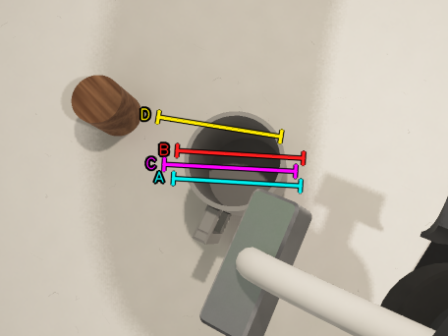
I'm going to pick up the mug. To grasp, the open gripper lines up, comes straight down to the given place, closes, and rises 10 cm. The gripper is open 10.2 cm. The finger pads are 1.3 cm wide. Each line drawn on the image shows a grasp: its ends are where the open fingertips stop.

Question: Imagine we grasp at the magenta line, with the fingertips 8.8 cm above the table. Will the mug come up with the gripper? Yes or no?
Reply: Yes
